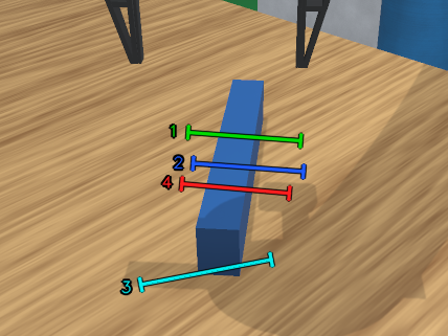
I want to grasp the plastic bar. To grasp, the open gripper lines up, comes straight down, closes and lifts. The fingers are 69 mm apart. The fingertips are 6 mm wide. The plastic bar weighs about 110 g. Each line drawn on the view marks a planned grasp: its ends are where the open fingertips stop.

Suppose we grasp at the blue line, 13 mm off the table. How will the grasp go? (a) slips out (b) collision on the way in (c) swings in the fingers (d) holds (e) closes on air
d
